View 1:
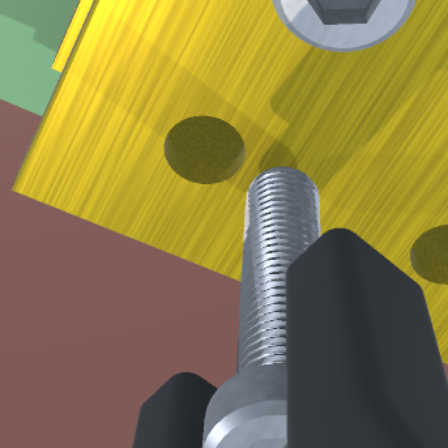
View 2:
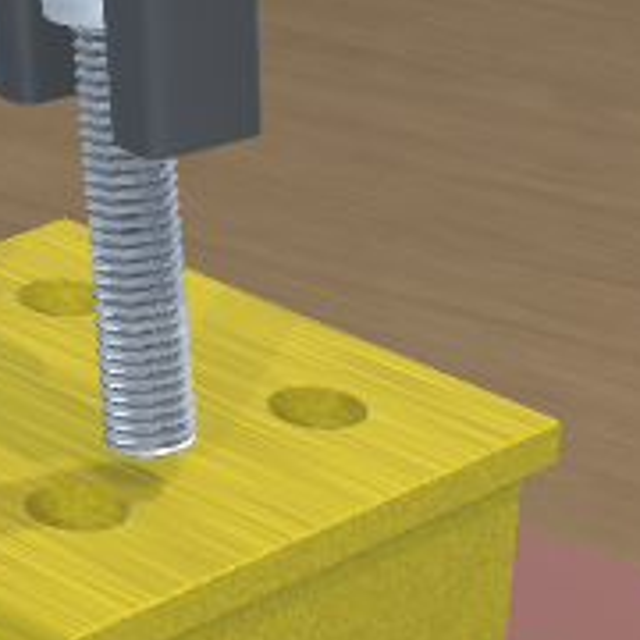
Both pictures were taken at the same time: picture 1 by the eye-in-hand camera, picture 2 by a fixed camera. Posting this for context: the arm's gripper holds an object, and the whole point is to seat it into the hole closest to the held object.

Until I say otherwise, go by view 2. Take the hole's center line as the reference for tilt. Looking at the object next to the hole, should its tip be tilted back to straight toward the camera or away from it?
Its tip should be tilted back away from the camera.

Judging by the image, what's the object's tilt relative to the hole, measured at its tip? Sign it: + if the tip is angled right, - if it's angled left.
7°

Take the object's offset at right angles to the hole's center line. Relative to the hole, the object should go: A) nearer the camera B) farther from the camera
A

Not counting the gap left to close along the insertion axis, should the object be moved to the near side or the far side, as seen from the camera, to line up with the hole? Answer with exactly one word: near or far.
near

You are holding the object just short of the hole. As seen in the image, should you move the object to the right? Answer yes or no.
No
